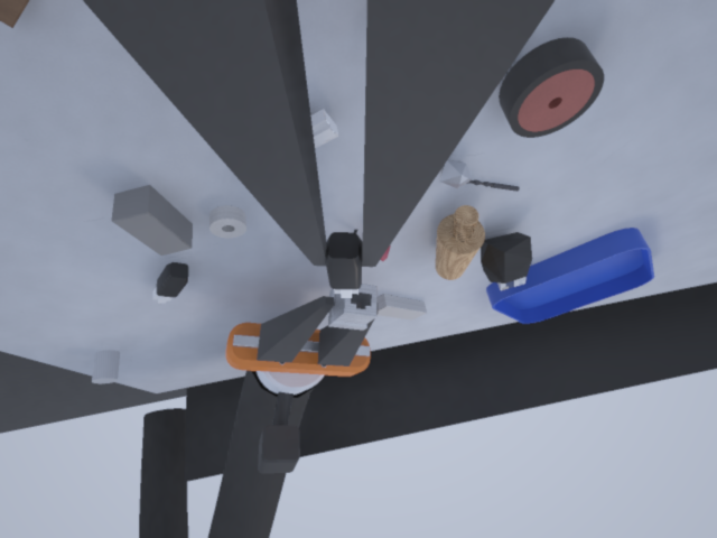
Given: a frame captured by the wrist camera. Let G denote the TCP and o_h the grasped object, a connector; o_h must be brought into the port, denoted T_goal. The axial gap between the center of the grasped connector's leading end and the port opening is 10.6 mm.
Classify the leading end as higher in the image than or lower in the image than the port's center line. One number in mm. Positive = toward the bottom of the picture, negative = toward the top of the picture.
-0.8
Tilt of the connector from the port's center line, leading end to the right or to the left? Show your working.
Leading end at (346, 287)
30 mm back along its center line: (344, 260)
If it were straight, that would be at (370, 264)
The difference has a component of 24.5 px to the left
At about 2.25 px/mm, that's 24.5 / 2.25 = 10.9 mm
Its tail end leans asin(10.9 / 30) = 21° that way, so its leading end points to the right
Answer: right
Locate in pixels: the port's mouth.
(361, 298)
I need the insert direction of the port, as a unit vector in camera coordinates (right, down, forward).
[-0.39, 0.36, 0.85]
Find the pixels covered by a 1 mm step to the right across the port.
1.8
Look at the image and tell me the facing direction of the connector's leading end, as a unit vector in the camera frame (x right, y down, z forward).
[-0.03, 0.41, 0.91]
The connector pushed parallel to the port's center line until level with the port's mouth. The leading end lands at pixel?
(339, 294)
